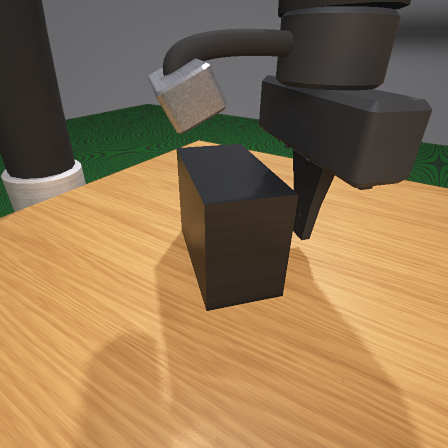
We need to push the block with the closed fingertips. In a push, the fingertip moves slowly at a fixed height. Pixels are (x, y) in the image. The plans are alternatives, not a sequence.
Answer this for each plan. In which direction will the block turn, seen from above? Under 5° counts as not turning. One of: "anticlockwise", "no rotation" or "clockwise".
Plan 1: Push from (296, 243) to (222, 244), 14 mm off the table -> no rotation
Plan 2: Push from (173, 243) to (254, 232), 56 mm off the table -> anticlockwise
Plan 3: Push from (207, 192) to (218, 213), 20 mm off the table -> no rotation
